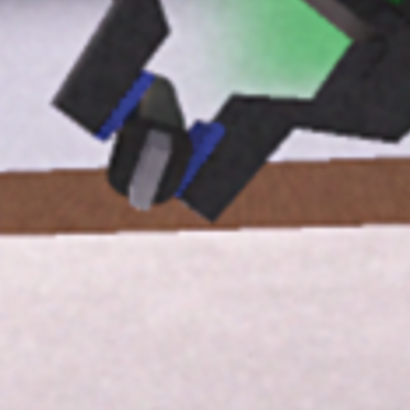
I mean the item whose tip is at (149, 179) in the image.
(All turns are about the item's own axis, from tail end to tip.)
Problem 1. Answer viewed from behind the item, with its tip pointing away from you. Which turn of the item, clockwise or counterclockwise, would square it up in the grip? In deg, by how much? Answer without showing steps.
20° counterclockwise
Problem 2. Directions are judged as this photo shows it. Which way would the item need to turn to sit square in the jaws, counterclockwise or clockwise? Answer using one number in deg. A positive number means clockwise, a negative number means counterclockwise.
20
